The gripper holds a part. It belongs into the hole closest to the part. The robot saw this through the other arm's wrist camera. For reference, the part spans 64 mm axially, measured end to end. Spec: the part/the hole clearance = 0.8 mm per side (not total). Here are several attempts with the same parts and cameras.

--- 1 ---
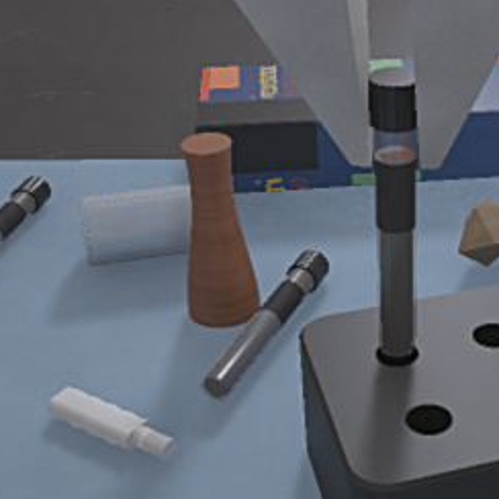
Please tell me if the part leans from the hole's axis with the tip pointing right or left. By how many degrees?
0.0 degrees
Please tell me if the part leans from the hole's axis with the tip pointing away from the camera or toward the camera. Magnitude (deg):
0.0 degrees
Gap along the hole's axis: 2.0 mm

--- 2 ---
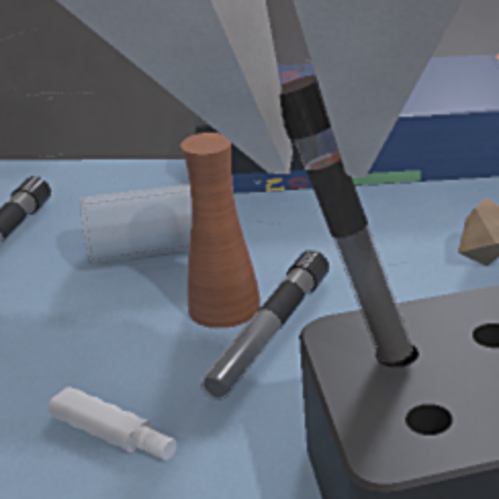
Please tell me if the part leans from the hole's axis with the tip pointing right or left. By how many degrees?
Right, 17.6 degrees
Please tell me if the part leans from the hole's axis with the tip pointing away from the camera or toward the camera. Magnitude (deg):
Toward, 7.3 degrees
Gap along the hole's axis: 1.4 mm

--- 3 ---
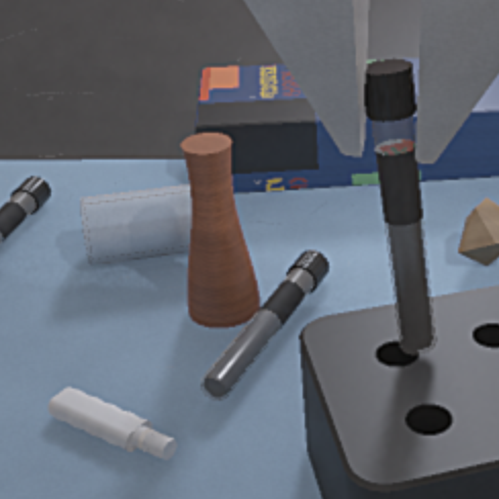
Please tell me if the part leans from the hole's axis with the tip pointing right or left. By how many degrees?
Right, 5.7 degrees
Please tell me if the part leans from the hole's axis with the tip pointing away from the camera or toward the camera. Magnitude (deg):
Toward, 4.7 degrees
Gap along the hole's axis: 2.7 mm

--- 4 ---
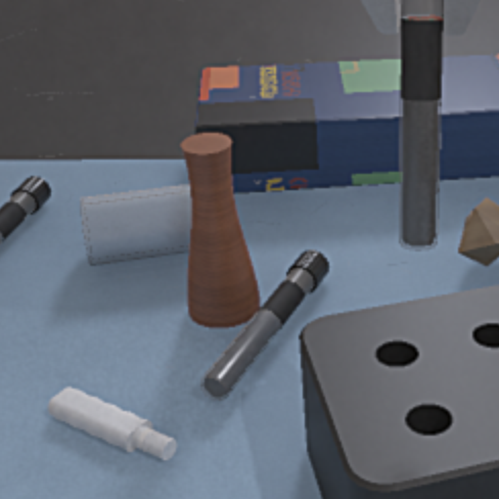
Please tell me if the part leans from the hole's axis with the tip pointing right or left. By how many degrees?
Left, 0.9 degrees
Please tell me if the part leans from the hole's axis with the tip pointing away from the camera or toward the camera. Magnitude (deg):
Toward, 11.4 degrees
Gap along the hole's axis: 27.8 mm

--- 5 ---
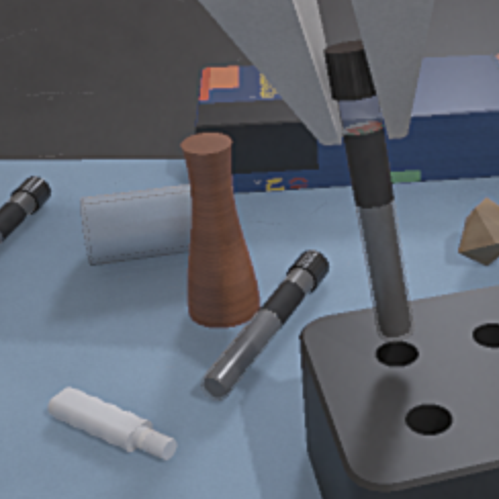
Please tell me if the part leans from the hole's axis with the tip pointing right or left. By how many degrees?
Right, 7.8 degrees
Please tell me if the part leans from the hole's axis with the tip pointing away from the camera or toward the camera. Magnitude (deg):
Toward, 7.7 degrees
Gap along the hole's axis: 6.5 mm

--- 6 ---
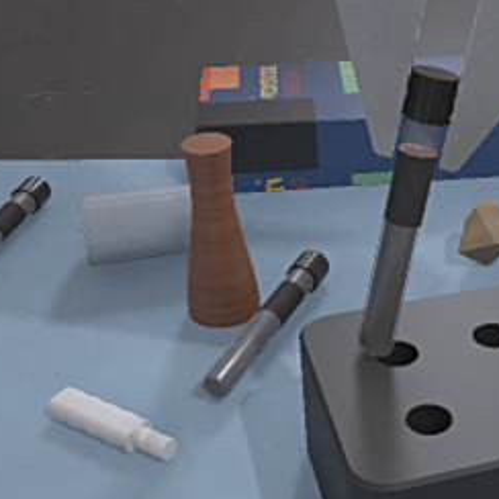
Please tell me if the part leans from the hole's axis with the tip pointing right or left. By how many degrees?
Left, 12.3 degrees
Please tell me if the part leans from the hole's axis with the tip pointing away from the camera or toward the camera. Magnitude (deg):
Toward, 7.9 degrees
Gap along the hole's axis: 1.1 mm

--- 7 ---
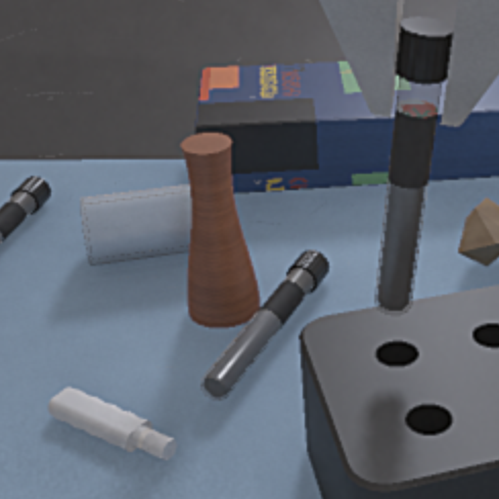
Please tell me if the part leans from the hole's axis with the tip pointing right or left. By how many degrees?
Left, 6.4 degrees
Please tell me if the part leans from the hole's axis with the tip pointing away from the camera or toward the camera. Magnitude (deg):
Away, 0.7 degrees
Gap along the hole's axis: 12.0 mm

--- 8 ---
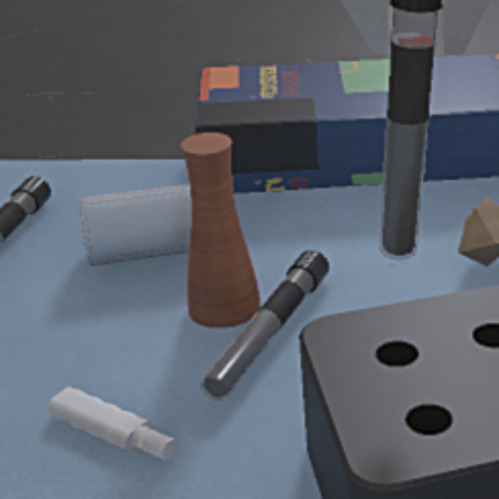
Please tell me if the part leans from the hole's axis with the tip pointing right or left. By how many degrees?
Left, 3.9 degrees
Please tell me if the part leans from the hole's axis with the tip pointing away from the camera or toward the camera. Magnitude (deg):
Away, 0.8 degrees
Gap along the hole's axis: 25.1 mm
